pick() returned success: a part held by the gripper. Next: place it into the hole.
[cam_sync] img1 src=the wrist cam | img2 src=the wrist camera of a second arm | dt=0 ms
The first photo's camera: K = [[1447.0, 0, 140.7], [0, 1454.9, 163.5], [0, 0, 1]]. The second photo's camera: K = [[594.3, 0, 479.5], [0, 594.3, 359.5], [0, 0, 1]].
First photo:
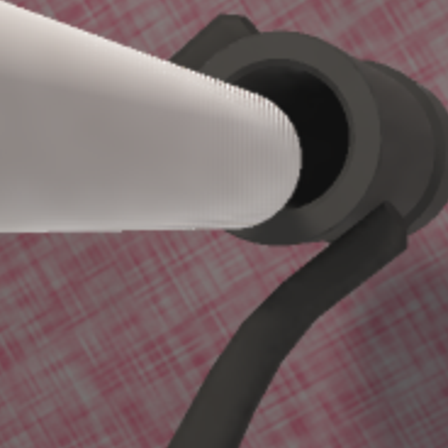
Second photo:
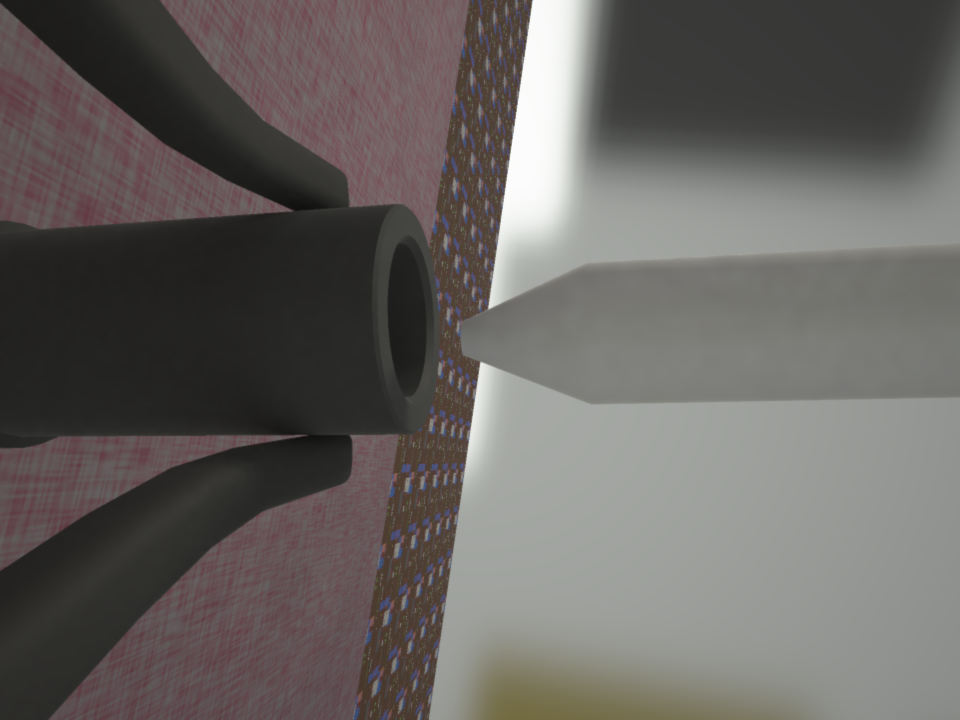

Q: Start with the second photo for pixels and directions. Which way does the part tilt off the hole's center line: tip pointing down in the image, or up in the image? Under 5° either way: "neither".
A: neither
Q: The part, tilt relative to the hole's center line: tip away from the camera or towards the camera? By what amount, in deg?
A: 1° towards
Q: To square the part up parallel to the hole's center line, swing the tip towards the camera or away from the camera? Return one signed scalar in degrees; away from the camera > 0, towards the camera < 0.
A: 1
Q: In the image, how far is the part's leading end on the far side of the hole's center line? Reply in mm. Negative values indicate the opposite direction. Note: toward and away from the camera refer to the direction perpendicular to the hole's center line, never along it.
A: -2.7
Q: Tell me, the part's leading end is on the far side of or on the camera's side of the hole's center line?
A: camera's side
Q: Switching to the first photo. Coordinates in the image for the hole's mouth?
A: (276, 138)
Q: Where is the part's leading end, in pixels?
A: (261, 164)
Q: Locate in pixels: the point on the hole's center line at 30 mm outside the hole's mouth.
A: (213, 126)
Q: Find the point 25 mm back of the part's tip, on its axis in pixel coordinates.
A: (208, 155)
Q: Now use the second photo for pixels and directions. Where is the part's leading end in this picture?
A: (463, 338)
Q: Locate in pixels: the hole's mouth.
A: (414, 320)
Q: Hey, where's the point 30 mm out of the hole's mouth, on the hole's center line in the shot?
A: (671, 310)
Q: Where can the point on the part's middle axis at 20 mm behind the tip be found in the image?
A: (642, 331)
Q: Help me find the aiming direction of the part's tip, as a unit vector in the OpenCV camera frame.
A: [-0.99, 0.03, 0.15]
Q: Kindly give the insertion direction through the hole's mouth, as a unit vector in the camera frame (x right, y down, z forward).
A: [-0.99, 0.03, 0.16]
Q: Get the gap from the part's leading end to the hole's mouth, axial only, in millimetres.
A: 6.5
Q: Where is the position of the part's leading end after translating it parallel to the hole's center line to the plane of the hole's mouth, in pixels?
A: (408, 340)
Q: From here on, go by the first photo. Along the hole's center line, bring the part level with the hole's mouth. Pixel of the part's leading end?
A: (273, 165)
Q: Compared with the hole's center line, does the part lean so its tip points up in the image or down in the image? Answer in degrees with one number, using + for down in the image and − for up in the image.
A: 1
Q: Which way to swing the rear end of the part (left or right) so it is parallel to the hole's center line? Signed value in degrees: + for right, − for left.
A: 0
